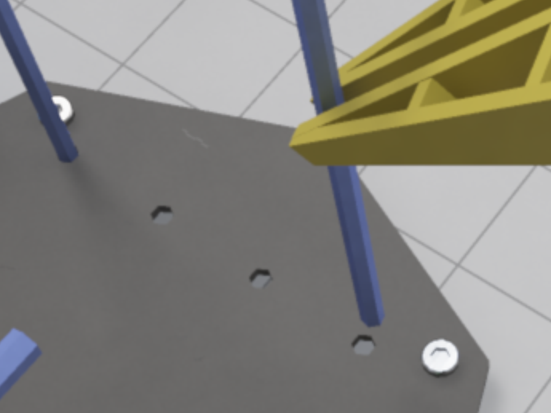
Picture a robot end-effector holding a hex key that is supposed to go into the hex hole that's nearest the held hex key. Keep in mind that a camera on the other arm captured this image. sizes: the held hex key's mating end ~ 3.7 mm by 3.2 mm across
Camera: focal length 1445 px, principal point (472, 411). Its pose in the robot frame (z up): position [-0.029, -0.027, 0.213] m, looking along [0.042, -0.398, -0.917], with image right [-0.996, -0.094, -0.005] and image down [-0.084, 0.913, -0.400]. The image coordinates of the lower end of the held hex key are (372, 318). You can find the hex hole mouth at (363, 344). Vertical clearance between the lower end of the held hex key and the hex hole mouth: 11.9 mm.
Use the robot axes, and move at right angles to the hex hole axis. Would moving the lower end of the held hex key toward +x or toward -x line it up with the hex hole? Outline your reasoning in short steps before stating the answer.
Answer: Move to the right ≈ -2.1 mm, along [-0.97, -0.26, 0.00]
Move away from the viewer ≈ 1.8 mm, along [0.26, -0.97, 0.00]
x: -2.1 × -0.97 + 1.8 × 0.26 = 2.5 mm
Answer: +x
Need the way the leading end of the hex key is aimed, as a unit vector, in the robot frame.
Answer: [-0.05, 0.09, -0.99]
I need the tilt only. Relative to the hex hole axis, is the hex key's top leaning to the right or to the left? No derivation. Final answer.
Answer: Left
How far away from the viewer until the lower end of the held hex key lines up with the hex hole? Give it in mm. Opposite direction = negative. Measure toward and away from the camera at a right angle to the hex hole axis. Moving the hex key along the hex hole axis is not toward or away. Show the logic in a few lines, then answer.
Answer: Leading end at (372, 318), hex hole at (363, 344)
Gap along the axis ≈ 11.9 mm
Pushed straight in, it lands at (377, 352)
Its miss has a component of 10.2 px toward the viewer
Scale that way ≈ 5.57 px/mm
Offset = 10.2 / 5.57 = 1.8 mm
Answer: 1.8
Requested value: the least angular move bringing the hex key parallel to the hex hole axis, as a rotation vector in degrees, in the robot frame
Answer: [-5, -3, 0]
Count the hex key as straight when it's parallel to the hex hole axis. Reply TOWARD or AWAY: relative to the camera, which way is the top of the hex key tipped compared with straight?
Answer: AWAY
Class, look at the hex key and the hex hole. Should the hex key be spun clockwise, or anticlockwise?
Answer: clockwise
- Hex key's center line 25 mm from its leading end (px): (352, 220)
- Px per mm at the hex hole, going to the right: 6.2
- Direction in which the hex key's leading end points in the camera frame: [0.05, 0.49, 0.87]
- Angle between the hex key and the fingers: 49°
